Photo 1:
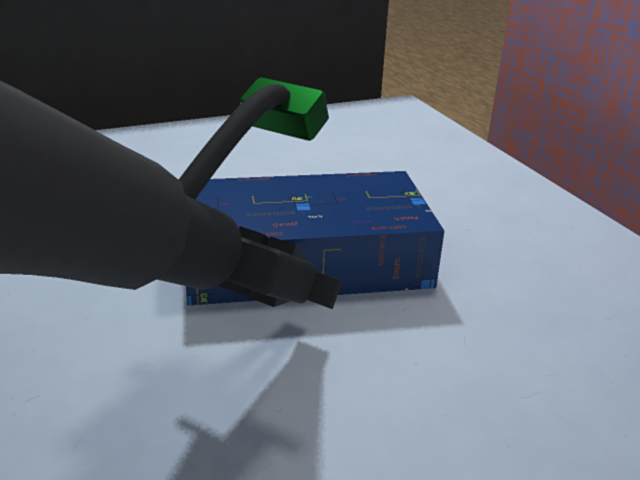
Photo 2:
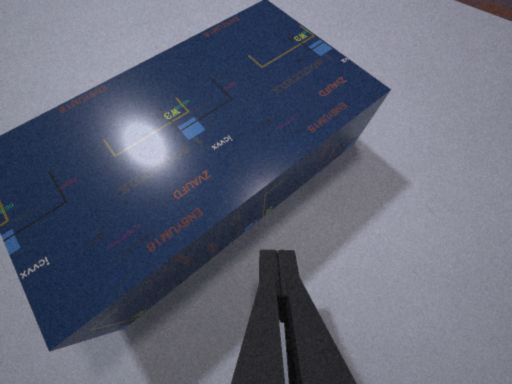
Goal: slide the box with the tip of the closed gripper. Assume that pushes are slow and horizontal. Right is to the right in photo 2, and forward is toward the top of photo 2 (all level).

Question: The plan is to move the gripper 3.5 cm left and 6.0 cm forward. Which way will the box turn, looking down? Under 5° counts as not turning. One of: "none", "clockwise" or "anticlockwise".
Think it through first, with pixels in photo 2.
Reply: The push goes from (276, 263) to (218, 166).
In photo 2, it goes mostly up.
The center of mass is at (202, 146). Projected to the push's height, it's at (200, 140).
The push's line passes through the center of mass.
Pushing up, through the center of mass, slides it with almost no turn.
Answer: none
